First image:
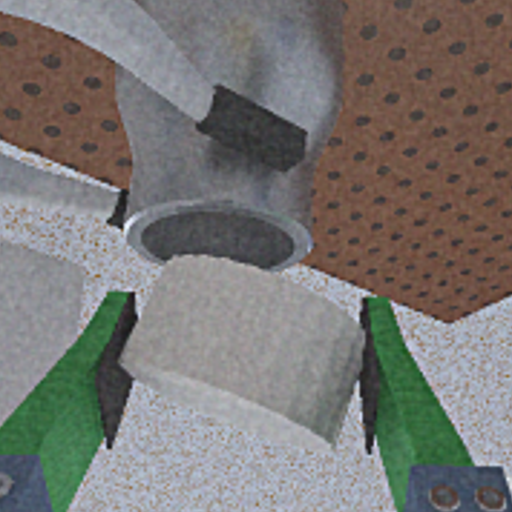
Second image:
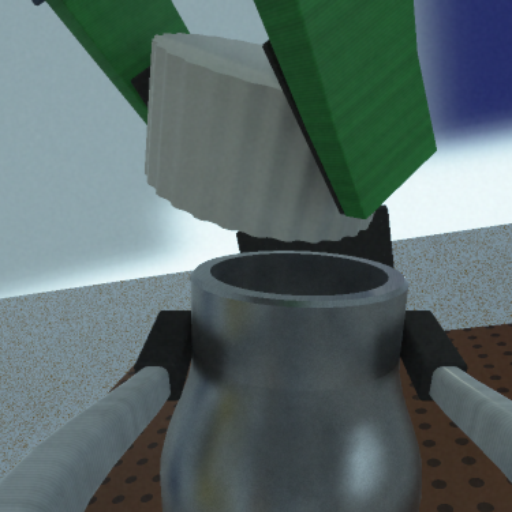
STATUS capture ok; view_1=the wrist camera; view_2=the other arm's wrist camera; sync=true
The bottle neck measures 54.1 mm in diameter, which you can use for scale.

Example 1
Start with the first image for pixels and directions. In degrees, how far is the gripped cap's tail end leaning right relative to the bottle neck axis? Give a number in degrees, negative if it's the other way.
-19
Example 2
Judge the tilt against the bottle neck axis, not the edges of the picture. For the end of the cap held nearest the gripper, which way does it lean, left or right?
left
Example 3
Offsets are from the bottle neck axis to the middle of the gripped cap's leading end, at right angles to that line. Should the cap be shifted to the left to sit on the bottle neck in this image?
Yes
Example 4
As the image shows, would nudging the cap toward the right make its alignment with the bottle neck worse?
Yes
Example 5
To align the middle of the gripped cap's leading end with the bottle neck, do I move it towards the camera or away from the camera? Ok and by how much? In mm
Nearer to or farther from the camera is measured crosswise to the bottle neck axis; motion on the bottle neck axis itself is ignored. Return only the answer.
Away, 3.5 mm
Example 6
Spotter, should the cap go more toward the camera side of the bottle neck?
No
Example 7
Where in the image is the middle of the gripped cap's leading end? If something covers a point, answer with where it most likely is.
(265, 308)
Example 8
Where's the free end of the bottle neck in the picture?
(218, 245)
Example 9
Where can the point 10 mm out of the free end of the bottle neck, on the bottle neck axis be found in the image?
(216, 278)
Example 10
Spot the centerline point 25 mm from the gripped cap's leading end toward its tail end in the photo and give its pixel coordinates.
(229, 395)
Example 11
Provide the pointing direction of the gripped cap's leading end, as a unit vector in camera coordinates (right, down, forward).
[0.35, -0.84, 0.42]
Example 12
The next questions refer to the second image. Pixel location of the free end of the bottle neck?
(298, 271)
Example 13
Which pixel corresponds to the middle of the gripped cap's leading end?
(261, 187)
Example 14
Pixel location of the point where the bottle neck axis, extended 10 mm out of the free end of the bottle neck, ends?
(300, 231)
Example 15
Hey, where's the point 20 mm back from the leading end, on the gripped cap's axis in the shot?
(278, 106)
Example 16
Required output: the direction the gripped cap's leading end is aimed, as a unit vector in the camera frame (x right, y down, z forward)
[-0.20, 0.79, 0.58]
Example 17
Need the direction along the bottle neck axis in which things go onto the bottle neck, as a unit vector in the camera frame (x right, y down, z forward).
[-0.03, 0.94, 0.34]
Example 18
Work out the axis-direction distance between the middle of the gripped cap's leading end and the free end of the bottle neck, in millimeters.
19.2 mm
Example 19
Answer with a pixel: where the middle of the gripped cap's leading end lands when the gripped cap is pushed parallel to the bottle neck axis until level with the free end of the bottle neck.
(260, 261)
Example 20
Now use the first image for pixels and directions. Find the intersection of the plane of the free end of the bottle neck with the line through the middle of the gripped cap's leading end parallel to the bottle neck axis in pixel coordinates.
(267, 243)
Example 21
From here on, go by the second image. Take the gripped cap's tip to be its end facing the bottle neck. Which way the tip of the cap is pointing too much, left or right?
It points too much to the left.
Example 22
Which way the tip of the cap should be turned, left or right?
It should be turned to the right.
